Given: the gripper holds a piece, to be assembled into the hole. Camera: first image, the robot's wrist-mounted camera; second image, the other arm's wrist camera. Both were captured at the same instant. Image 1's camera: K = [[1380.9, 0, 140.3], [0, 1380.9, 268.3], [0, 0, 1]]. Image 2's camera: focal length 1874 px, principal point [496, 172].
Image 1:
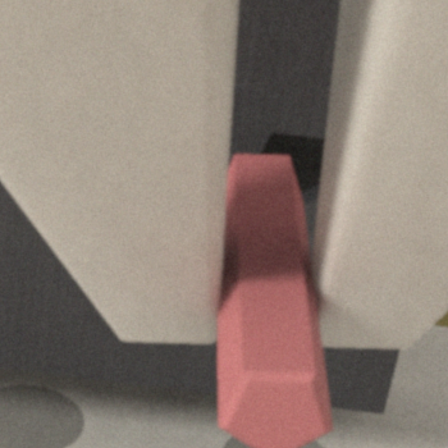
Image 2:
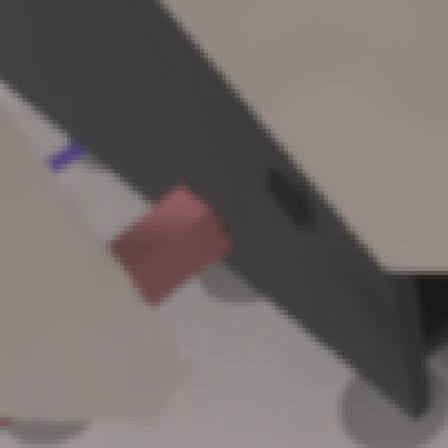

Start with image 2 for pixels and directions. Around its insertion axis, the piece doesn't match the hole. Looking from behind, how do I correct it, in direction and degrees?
Clockwise by 6°
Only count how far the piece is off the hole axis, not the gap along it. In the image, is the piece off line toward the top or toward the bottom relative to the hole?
Toward the top
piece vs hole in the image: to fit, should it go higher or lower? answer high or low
low
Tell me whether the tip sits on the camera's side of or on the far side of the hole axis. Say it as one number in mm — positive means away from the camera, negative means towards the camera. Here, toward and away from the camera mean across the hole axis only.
0.6
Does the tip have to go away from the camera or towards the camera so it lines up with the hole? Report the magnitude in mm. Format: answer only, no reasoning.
towards, 0.6 mm
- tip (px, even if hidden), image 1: [260, 186]
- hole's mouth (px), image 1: [293, 171]
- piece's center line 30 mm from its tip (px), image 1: [274, 381]
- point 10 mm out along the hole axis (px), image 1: [299, 223]
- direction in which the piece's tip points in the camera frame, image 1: [0.04, -0.49, 0.87]
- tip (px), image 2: [207, 218]
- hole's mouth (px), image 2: [293, 202]
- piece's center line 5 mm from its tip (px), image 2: [166, 249]
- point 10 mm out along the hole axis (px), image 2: [215, 265]
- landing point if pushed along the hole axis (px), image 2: [265, 172]
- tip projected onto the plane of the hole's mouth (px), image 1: [257, 148]
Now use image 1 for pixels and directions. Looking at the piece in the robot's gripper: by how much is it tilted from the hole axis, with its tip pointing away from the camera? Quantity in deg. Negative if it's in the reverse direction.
1
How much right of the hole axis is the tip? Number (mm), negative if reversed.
-3.1
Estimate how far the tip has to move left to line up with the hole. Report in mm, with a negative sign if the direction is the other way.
-3.1
